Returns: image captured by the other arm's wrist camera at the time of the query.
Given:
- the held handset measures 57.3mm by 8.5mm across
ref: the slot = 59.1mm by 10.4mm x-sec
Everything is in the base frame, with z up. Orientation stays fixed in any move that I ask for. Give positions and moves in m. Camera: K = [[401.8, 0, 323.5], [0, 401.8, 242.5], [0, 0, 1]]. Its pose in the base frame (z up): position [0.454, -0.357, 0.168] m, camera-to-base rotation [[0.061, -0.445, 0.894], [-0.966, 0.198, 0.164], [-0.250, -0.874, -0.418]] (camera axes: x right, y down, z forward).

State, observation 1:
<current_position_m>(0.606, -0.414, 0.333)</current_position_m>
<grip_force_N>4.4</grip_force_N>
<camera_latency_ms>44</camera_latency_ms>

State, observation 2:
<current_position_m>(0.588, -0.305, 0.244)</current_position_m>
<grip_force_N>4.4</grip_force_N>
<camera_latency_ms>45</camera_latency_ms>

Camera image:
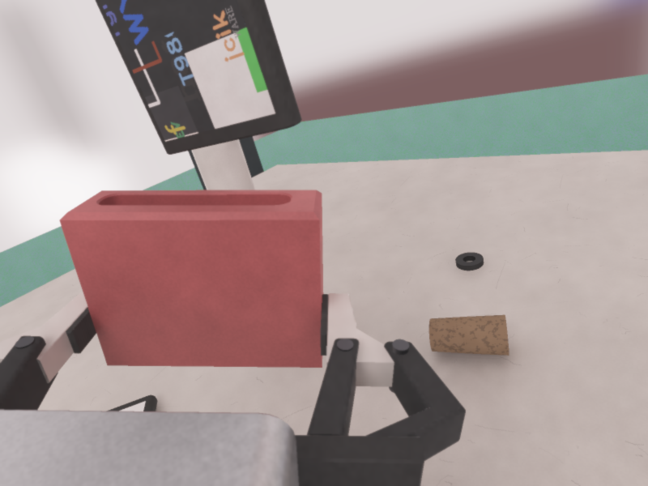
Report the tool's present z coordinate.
0.244 m
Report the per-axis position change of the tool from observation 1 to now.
(-0.018, 0.109, -0.089)
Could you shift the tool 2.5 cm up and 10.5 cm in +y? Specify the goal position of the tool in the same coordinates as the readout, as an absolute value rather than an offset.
(0.588, -0.200, 0.269)
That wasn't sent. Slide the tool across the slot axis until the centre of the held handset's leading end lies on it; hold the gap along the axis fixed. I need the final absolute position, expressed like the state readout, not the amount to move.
(0.569, -0.298, 0.246)
